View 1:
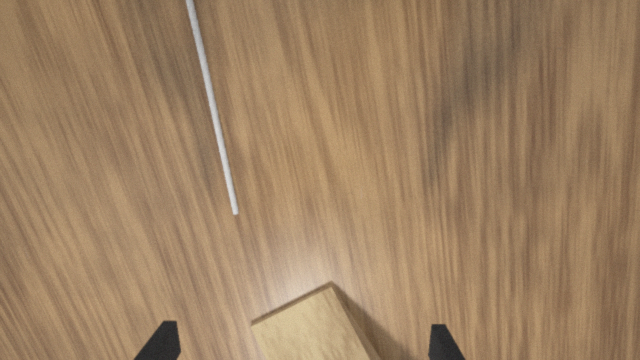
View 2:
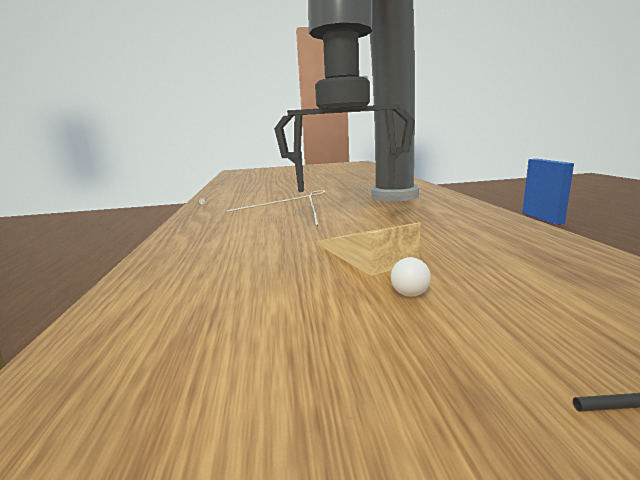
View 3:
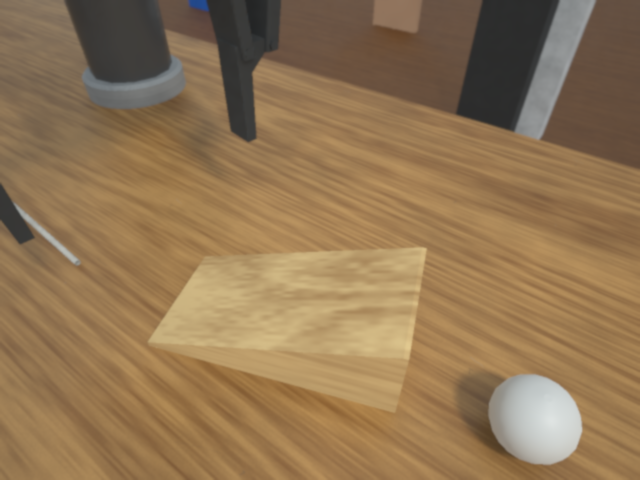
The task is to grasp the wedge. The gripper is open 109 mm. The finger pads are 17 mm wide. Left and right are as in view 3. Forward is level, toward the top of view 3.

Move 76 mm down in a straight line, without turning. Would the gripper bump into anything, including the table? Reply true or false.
true
